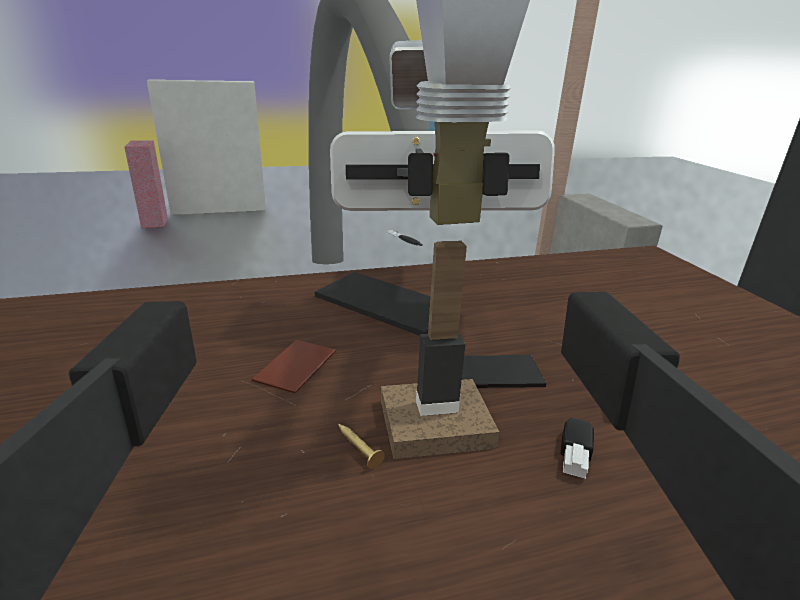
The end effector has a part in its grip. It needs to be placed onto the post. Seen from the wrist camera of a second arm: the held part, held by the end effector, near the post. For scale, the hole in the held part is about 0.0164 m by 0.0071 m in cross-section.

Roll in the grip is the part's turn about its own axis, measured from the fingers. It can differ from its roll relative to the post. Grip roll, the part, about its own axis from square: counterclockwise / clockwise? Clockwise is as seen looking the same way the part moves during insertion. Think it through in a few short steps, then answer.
Across its lower end, its midline runs from (432, 221) to (475, 218)
Square in the fingers, that would run from (431, 219) to (477, 220)
So it's rolled about 16° counterclockwise
Final answer: Counterclockwise
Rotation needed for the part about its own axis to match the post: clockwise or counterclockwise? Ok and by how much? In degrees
5° clockwise
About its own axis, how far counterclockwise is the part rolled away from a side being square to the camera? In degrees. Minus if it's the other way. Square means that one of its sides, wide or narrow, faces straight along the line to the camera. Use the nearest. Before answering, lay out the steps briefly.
Across its lower end, its midline runs from (432, 221) to (475, 218)
Square to the camera, that would run from (431, 218) to (477, 221)
So it's rolled about 22° counterclockwise
Final answer: 22
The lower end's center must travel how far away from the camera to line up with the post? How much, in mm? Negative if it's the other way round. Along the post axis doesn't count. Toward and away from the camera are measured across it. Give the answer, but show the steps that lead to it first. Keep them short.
Lower end at (454, 219), post at (450, 242)
Gap along the axis ≈ 12.4 mm
Pushed straight on, it lands at (452, 244)
Its miss has a component of 2.2 px towards the camera
Scale that way ≈ 0.7 px/mm
Offset = 2.2 / 0.7 = 3.1 mm
Final answer: 3.1
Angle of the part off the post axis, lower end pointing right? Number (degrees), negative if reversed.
1
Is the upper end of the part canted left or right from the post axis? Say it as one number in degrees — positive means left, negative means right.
1
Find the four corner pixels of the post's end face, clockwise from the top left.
(437, 241), (461, 240), (463, 242), (439, 243)
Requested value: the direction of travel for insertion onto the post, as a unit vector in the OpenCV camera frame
[-0.03, 0.89, 0.45]
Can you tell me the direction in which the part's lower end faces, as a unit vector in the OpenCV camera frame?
[-0.02, 0.89, 0.45]
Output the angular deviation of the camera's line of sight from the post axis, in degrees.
70
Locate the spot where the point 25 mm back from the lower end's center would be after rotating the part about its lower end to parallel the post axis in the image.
(458, 166)
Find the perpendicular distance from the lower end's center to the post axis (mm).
3.3
